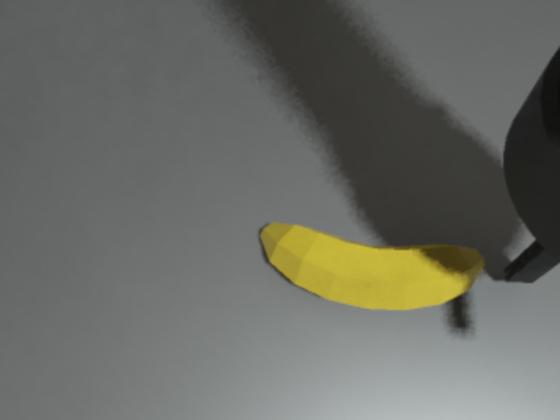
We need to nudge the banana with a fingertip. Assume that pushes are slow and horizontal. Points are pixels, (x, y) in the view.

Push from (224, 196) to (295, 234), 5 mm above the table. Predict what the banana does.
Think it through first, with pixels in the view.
In the view, it goes mostly right.
The center of mass is at (370, 267). Projected to the push's height, it's at (368, 273).
The push's line passes through the center of mass.
Pushing right, through the center of mass, slides it with almost no turn.
Answer: It slides along with almost no turn.
